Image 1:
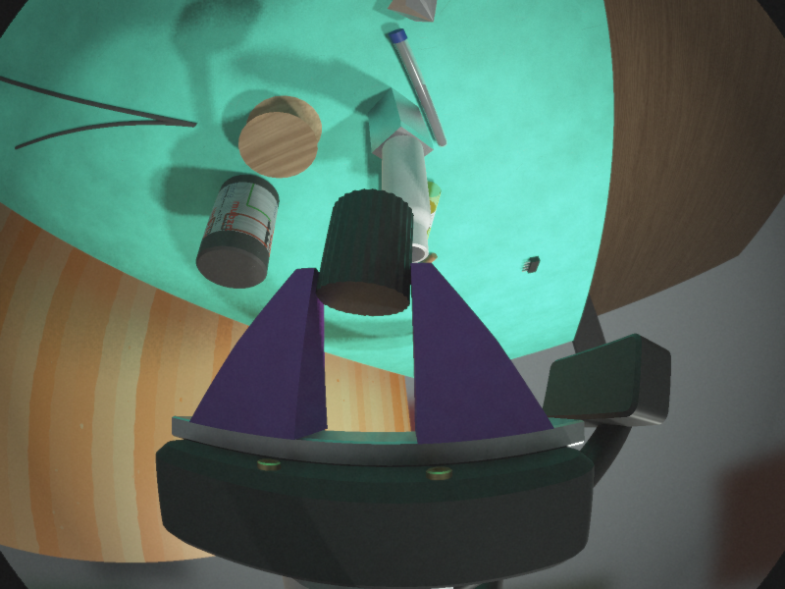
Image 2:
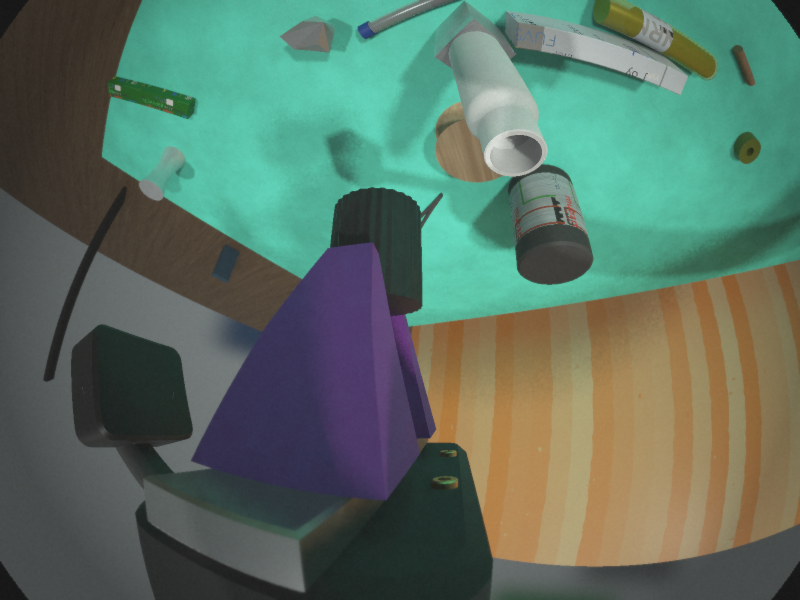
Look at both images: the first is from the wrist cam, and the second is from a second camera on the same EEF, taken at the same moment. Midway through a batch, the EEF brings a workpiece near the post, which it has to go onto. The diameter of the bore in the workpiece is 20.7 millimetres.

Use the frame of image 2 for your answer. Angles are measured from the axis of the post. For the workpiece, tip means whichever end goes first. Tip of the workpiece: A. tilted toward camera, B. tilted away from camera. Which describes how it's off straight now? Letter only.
A
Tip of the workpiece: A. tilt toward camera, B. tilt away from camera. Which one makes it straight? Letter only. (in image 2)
B
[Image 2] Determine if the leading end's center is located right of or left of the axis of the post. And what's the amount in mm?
left, 42.8 mm
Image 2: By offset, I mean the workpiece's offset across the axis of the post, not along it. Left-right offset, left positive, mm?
42.8 mm
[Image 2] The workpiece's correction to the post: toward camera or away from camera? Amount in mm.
Toward camera, 10.7 mm.
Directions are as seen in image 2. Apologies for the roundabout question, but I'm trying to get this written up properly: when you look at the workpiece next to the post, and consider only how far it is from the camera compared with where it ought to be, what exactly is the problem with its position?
It's too far from the camera
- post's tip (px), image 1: (408, 254)
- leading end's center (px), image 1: (372, 216)
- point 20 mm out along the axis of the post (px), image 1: (409, 294)
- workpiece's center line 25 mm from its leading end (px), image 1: (364, 286)
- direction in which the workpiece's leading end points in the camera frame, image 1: [0.07, -0.92, 0.38]
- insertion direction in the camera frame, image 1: [-0.01, -0.93, 0.37]
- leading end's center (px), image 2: (377, 212)
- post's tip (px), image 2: (516, 155)
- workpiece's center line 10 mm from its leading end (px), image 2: (376, 241)
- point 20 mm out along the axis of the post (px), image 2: (532, 209)
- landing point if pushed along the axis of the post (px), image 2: (378, 190)
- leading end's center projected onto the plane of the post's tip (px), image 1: (373, 194)
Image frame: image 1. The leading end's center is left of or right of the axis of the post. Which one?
left
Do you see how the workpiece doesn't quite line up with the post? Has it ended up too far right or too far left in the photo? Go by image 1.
It's ended up too far left.
